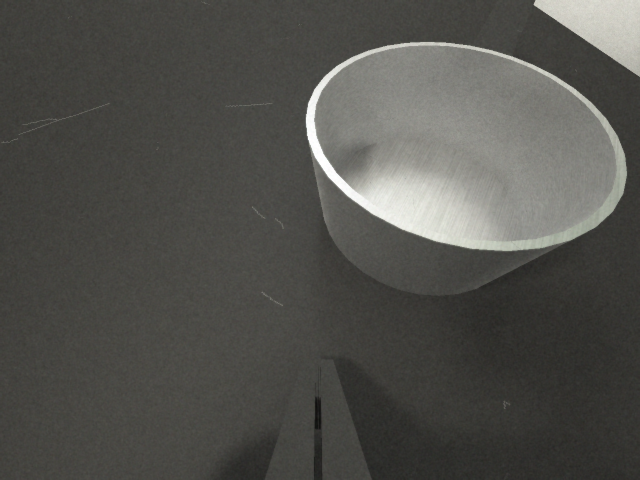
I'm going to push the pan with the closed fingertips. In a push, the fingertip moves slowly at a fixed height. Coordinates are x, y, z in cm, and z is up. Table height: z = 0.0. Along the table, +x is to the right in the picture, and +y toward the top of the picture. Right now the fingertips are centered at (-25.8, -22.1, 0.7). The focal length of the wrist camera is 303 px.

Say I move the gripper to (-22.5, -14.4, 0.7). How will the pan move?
It slides, and turns clockwise by about 10° (seen from above).

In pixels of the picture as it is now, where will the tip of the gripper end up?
(378, 222)

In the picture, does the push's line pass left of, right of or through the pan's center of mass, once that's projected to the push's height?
Left of it
